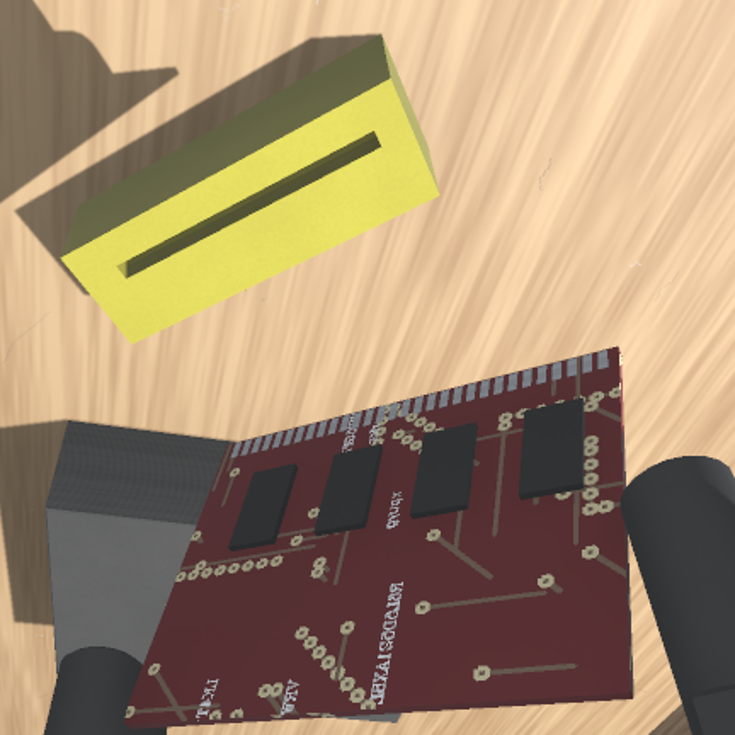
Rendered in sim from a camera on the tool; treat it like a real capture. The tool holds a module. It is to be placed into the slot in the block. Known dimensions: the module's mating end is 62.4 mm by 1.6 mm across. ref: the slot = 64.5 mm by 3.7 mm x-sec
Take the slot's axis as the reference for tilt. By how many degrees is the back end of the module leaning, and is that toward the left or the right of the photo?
13°, toward the left.

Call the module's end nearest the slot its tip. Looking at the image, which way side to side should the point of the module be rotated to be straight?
Left

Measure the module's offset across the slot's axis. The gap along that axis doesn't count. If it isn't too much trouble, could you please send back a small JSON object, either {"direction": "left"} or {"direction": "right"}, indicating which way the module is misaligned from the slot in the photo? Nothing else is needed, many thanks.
{"direction": "right"}

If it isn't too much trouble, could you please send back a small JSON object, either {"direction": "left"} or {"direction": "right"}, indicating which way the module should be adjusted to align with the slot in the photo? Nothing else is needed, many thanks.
{"direction": "left"}

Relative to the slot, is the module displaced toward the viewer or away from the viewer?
Toward the viewer

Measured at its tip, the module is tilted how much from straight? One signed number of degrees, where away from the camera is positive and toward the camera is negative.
-2°

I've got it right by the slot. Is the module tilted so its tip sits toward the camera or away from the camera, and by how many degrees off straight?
Tip toward the camera, 2°

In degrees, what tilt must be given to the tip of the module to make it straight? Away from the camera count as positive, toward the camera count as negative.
+2°
